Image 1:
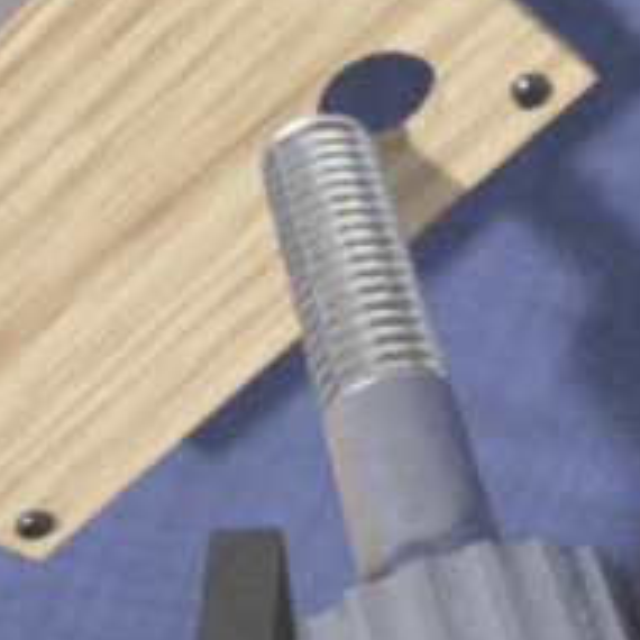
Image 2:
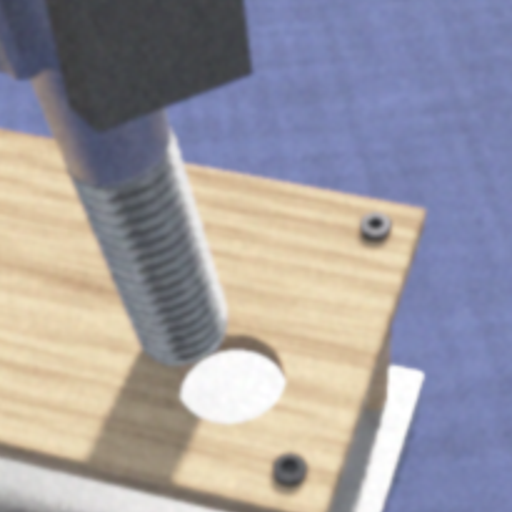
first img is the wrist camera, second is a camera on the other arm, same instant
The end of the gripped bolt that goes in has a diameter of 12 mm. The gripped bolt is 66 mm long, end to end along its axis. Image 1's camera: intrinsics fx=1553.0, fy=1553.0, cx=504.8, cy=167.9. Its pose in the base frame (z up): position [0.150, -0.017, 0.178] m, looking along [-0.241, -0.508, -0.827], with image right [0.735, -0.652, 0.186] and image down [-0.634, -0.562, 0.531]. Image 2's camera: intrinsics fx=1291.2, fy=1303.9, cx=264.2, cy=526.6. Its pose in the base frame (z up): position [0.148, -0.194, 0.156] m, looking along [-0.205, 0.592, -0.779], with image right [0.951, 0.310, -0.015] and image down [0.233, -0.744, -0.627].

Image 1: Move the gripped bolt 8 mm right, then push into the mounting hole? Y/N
No. Swing the gripped bolt's tail end 2 deg right and 5 deg to the near side, pivoting on its tip. Then make that move, and guide it straight in.
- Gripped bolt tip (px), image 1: (317, 154)
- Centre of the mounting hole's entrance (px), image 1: (381, 105)
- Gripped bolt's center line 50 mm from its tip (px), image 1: (439, 589)
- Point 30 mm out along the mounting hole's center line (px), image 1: (463, 306)
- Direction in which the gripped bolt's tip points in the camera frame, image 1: [-0.27, -0.69, 0.67]
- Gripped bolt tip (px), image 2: (183, 329)
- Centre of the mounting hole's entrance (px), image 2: (230, 376)
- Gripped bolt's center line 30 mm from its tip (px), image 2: (122, 159)
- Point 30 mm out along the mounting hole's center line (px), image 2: (204, 208)
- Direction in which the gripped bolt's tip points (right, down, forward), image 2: [0.16, 0.46, 0.88]
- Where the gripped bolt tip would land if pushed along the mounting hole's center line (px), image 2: (186, 345)
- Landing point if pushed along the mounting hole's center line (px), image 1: (310, 134)
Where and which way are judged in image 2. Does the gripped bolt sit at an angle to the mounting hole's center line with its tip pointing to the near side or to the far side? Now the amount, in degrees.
Far side, 1 deg
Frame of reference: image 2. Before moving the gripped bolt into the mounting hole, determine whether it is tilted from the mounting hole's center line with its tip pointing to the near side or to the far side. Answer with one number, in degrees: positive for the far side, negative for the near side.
1
